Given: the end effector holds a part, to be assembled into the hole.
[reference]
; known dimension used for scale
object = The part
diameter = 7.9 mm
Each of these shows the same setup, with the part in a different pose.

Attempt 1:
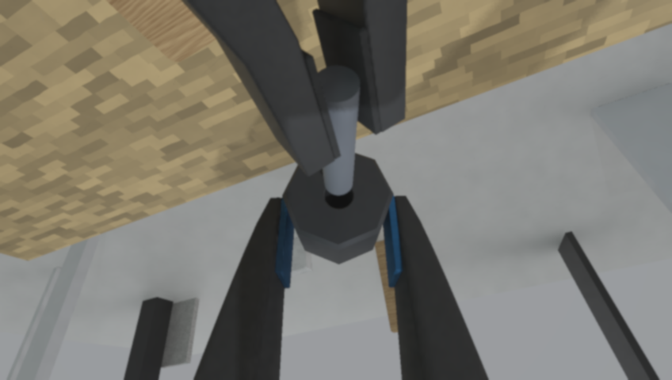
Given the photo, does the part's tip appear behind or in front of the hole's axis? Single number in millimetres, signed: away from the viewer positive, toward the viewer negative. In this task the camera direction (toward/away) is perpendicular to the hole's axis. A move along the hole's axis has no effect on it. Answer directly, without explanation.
0.0
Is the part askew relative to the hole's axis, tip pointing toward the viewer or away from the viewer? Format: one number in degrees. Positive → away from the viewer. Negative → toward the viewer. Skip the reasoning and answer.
0
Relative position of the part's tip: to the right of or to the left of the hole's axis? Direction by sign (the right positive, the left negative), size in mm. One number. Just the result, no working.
0.0
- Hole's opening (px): [338, 194]
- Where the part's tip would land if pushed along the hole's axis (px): [338, 194]
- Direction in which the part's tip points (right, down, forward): [0.02, 0.40, 0.92]

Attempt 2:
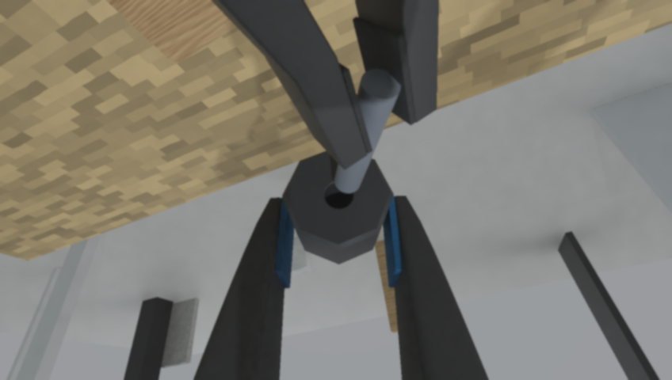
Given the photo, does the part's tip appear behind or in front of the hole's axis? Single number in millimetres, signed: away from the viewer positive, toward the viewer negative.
3.1
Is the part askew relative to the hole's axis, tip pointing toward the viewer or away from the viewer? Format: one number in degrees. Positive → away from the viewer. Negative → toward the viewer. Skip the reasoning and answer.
-4
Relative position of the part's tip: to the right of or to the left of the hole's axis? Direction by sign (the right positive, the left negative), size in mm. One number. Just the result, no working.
2.5
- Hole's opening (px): [338, 194]
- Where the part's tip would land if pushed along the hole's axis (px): [347, 185]
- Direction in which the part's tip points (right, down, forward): [-0.13, 0.46, 0.88]

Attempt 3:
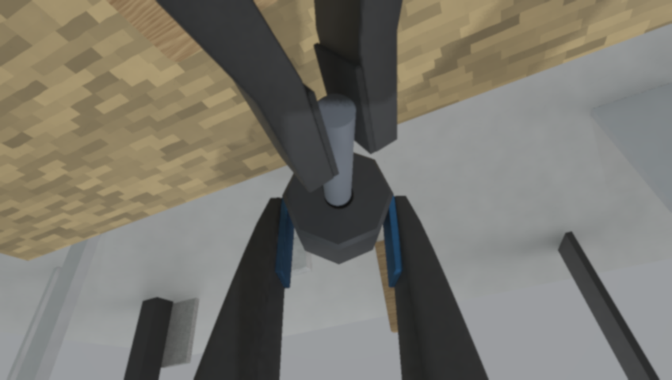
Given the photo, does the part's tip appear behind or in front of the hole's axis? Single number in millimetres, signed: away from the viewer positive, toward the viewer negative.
-0.3
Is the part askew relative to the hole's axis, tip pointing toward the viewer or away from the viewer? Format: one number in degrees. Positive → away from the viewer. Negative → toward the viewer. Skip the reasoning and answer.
0
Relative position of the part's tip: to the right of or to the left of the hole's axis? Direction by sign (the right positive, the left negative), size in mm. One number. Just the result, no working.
-0.3
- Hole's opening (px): [338, 194]
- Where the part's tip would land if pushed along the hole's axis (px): [337, 195]
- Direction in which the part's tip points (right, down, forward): [0.03, 0.41, 0.91]

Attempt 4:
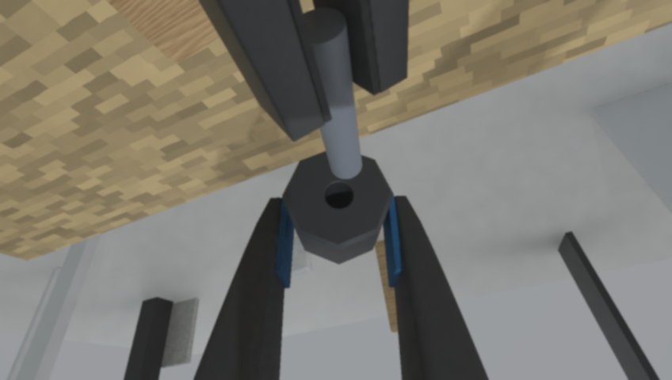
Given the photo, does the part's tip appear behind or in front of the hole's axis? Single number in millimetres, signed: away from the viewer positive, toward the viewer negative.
0.2
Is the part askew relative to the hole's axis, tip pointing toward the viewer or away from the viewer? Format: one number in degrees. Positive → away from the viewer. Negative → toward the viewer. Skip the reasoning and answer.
-3
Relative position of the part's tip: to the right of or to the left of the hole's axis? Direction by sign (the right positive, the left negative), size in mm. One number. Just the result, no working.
2.0
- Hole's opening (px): [338, 194]
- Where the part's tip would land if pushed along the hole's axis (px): [345, 194]
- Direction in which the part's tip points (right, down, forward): [0.14, 0.45, 0.88]

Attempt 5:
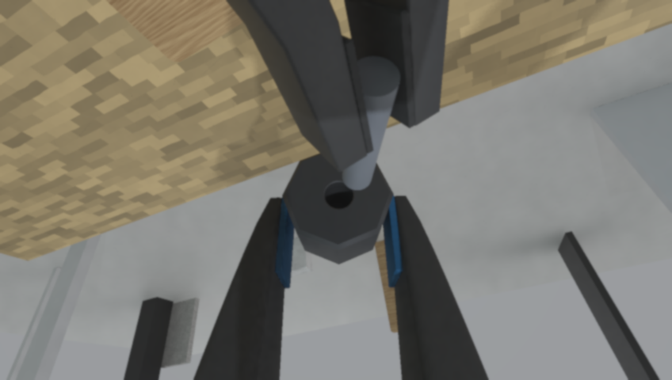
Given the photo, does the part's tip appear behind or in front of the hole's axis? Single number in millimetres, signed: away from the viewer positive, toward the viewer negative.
0.5
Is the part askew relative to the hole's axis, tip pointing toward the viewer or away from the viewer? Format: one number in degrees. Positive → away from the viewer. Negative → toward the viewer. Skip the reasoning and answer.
2
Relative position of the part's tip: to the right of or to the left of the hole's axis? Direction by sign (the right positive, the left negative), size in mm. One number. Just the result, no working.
5.0
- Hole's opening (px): [338, 194]
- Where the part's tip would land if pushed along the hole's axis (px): [355, 193]
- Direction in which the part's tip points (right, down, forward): [-0.01, 0.37, 0.93]

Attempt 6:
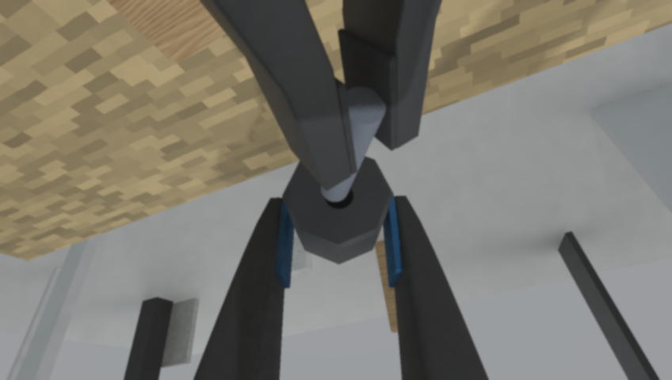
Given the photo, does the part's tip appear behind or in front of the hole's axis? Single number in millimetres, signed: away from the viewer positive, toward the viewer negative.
-0.6
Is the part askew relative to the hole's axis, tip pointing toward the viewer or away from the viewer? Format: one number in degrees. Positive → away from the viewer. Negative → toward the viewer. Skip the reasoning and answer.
2
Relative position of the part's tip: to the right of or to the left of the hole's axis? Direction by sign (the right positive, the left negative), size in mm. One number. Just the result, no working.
-1.2
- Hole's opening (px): [338, 194]
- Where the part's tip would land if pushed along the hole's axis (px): [334, 196]
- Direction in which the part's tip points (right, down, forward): [-0.13, 0.37, 0.92]

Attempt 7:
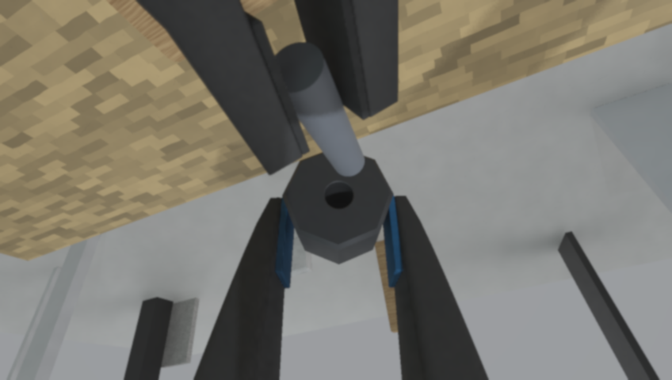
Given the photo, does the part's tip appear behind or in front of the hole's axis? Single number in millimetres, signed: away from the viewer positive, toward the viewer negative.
1.2
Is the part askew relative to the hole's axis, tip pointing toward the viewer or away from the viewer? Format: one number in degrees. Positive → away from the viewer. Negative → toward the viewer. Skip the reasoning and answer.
9
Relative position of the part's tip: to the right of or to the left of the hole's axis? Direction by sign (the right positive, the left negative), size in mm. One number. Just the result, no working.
2.7
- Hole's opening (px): [338, 194]
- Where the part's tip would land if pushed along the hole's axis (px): [347, 191]
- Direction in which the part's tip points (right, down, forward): [0.23, 0.25, 0.94]

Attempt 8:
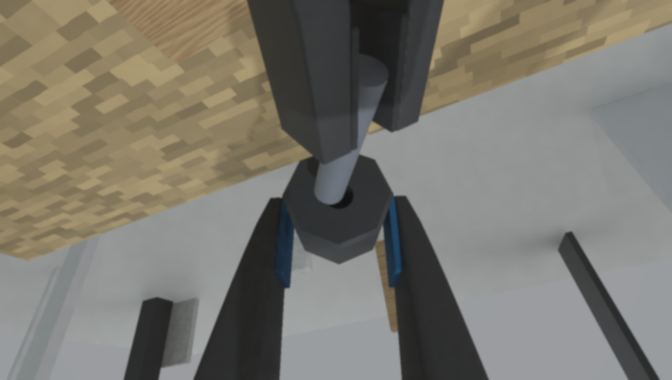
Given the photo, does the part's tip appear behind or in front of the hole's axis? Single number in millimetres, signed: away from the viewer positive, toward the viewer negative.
-3.8
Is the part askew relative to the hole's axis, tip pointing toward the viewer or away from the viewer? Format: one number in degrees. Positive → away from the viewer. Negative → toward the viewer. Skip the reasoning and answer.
-7
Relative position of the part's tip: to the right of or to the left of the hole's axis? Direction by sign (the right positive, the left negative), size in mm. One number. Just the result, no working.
-2.7
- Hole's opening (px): [338, 194]
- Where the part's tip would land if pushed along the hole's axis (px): [330, 206]
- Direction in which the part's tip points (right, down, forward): [-0.16, 0.51, 0.84]
